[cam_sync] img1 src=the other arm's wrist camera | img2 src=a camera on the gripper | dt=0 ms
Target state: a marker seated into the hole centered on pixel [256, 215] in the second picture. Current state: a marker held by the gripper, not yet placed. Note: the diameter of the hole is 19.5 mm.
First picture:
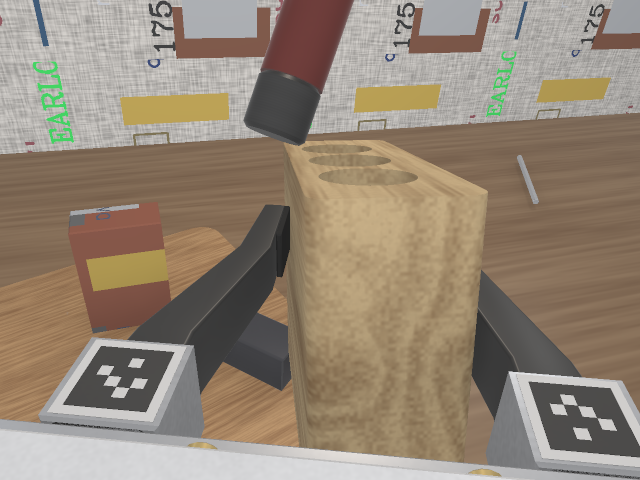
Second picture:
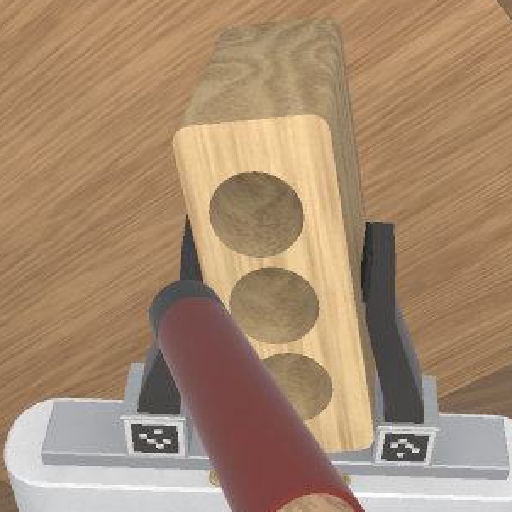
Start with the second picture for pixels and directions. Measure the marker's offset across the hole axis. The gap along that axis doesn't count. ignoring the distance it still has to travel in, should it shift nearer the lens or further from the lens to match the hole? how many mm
nearer the lens, 24.0 mm
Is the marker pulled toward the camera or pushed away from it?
pushed
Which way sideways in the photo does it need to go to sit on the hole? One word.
right
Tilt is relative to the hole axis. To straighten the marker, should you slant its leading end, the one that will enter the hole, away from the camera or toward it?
toward
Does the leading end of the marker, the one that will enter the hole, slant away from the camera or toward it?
away
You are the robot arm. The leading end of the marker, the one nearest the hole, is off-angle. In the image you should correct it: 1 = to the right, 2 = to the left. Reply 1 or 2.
1
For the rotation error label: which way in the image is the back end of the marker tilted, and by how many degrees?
Right, 15°
